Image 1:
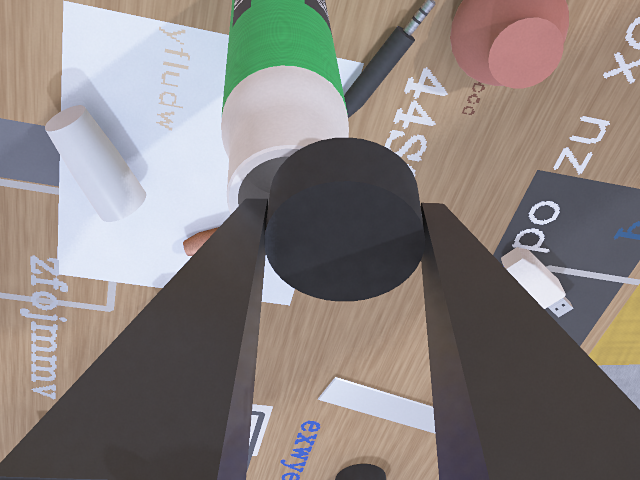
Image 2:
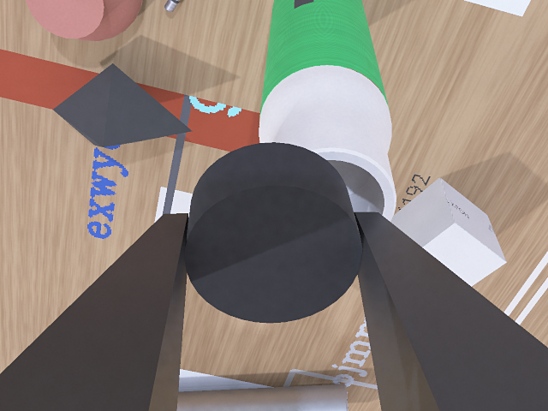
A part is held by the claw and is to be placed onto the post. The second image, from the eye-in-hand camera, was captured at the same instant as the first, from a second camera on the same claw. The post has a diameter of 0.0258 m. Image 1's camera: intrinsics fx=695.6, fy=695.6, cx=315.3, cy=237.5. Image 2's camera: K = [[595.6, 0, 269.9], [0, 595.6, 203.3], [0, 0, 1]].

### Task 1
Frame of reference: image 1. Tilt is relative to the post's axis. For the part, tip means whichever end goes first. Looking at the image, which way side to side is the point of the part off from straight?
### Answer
Right

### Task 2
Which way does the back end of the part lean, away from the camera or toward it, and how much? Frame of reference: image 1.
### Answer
Away from the camera, 1.8 degrees.

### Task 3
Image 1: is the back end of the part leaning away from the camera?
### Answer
yes

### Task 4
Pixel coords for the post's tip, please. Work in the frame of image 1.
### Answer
(288, 199)

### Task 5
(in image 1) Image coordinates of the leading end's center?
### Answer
(343, 199)

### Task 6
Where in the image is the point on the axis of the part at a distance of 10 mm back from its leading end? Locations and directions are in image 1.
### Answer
(344, 230)

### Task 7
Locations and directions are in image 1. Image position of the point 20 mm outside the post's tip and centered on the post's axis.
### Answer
(291, 262)

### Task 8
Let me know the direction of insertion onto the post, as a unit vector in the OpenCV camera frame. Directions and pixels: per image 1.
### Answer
[-0.06, -0.63, 0.78]

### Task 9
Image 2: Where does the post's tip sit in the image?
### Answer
(329, 206)

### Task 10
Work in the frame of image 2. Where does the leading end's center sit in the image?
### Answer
(270, 211)

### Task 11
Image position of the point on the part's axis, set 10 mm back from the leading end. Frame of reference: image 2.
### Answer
(272, 244)

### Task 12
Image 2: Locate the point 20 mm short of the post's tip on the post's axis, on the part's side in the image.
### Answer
(333, 278)

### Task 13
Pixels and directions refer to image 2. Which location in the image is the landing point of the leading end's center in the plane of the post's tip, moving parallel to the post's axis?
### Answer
(270, 206)

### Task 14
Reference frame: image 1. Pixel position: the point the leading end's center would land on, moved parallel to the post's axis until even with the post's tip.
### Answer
(343, 195)
